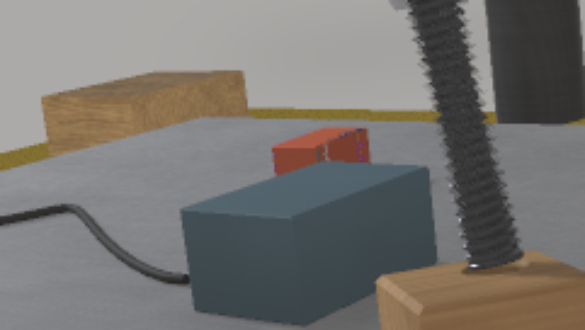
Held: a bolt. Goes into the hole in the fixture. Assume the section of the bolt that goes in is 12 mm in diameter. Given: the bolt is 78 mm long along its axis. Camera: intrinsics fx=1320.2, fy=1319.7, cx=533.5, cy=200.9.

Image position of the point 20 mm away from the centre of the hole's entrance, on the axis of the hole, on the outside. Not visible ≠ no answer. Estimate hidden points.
(485, 166)
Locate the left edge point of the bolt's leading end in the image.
(467, 270)
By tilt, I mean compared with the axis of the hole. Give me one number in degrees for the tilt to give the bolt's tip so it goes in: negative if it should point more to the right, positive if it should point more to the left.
+7°
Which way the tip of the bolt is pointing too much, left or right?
It points too much to the right.
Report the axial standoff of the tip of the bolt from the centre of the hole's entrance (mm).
0.9 mm
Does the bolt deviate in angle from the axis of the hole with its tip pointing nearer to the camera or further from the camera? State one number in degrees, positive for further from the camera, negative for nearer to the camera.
-4
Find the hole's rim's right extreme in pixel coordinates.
(528, 263)
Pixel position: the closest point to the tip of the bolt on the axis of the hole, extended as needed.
(496, 263)
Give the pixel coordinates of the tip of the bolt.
(496, 263)
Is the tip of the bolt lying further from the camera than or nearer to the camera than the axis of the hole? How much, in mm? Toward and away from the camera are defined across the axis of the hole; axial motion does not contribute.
Hard to tell from this view: somewhere between 10.0 mm nearer and 2.0 mm further. A closer look or another angle would help.
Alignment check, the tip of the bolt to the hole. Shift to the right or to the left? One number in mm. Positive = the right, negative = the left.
0.0
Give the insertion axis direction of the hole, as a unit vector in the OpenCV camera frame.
[0.11, 0.98, 0.14]
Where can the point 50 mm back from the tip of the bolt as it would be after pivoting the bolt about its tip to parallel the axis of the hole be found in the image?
(466, 5)
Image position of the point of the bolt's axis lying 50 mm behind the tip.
(436, 11)
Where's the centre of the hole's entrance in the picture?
(496, 267)
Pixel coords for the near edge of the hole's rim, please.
(497, 273)
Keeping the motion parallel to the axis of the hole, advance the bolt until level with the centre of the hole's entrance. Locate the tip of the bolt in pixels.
(496, 267)
